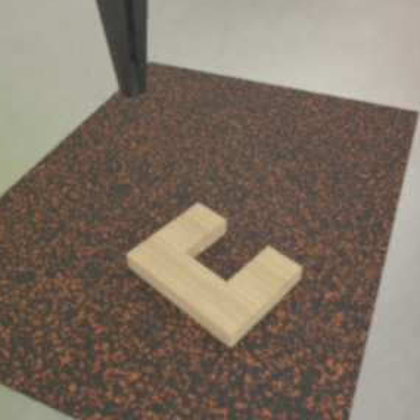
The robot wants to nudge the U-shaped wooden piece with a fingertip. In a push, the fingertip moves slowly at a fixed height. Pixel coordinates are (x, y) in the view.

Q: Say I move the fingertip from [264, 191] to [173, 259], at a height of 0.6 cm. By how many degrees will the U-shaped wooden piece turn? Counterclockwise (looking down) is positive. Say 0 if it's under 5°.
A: 41
